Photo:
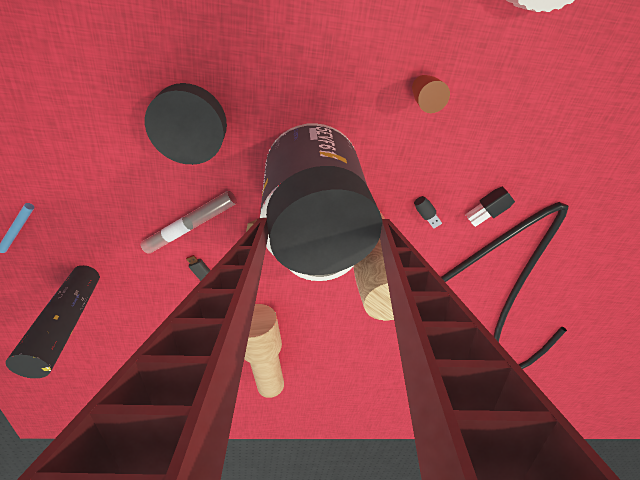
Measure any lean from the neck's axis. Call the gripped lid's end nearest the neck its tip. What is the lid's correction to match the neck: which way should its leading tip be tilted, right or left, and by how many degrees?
Right, 6 degrees

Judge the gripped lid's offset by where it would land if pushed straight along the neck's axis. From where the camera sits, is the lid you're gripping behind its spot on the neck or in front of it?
In front

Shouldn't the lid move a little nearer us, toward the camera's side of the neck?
No

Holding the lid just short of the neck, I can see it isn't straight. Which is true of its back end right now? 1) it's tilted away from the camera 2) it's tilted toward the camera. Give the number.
1

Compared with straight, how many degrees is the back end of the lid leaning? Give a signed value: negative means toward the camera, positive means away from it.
+7°

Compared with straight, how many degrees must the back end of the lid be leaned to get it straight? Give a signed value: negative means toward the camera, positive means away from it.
-7°
